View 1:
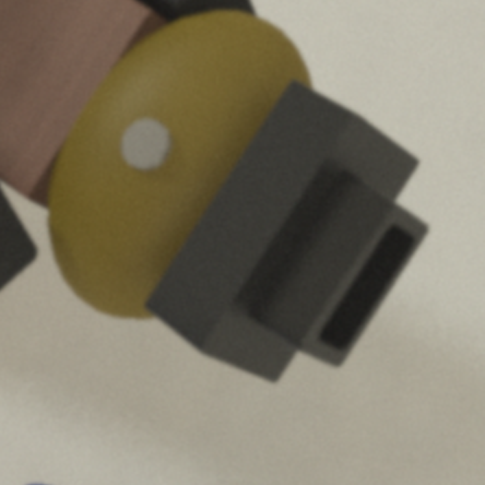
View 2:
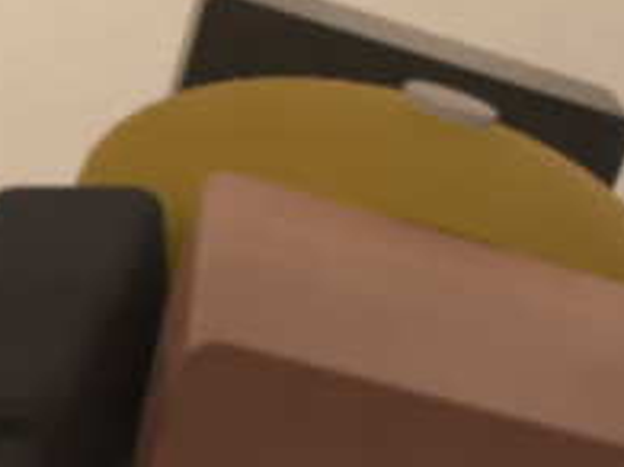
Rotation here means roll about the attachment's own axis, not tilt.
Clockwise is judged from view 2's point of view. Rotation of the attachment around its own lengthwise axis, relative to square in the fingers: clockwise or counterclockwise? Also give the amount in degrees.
Clockwise, 19 degrees
